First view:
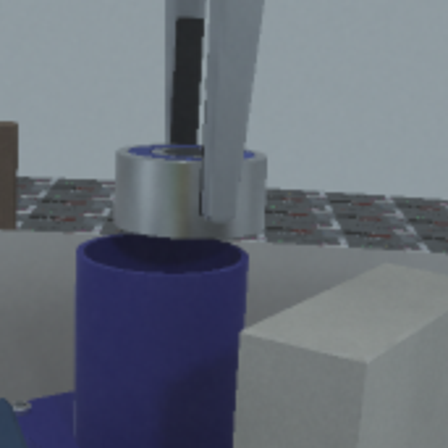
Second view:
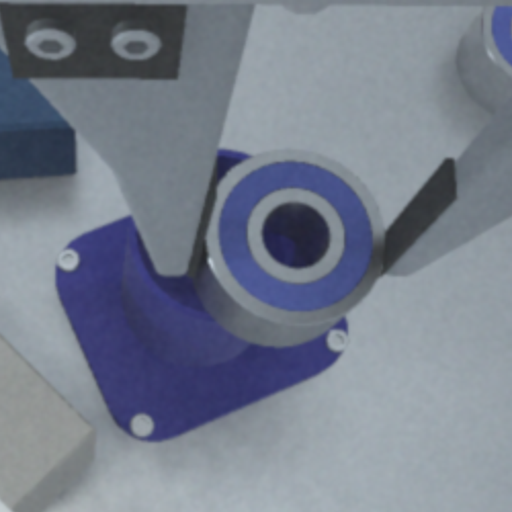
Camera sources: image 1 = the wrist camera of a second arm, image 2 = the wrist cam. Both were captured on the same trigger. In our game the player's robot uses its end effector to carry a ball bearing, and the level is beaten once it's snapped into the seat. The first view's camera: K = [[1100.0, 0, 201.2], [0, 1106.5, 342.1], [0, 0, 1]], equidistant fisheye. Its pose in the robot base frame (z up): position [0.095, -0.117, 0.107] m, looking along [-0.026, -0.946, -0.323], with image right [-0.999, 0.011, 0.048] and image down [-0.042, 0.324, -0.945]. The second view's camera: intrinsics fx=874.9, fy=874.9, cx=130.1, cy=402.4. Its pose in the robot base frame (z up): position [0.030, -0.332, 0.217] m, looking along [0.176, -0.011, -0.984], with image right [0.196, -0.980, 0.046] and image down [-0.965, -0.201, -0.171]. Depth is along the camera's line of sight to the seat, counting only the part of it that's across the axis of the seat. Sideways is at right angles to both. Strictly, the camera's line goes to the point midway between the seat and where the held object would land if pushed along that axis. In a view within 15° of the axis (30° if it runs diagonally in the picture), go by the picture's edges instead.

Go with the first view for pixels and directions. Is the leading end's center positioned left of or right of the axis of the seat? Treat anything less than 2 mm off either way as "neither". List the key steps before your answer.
Leading end at [189, 224], seat at [162, 252]
Gap along the axis ≈ 3.8 mm
Pushed straight in, it lands at [188, 240]
Its miss has a component of 25.2 px right
Scale that way ≈ 4.57 px/mm
Offset = 25.2 / 4.57 = 5.5 mm
=> right
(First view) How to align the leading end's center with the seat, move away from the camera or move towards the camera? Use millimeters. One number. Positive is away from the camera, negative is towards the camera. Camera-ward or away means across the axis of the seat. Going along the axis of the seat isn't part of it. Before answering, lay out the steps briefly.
The first view: leading end at [189, 224], seat at [162, 252]
The second view: leading end at [273, 264], seat at [219, 233]
Let g be the gap along the axis, d the offset away from the first view's camera, and s the offset to the right in the first view
s ≈ 5.5 mm
In the first view it looks 6.5 mm out along the axis: 0.97 g + 0.25 d = 6.5
In the second view it looks 12.2 mm across the axis (right is positive): 0.98 d + 0.19 s = 12.2
Solving: g = 3.8 mm, d = 11.4 mm
=> -11.4
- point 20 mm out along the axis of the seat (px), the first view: [166, 159]
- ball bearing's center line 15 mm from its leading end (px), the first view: [191, 157]
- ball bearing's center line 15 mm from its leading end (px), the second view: [294, 237]
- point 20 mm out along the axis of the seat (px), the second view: [235, 193]
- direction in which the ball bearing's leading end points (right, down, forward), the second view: [-0.09, 0.17, 0.98]
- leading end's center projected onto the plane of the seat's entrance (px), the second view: [270, 270]
